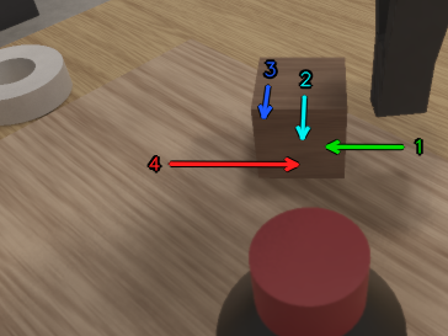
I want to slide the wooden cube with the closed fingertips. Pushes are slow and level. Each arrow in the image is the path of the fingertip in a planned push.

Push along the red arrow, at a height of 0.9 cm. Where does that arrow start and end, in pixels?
From (171, 163) to (296, 164)

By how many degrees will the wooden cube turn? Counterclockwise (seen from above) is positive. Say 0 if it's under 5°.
40
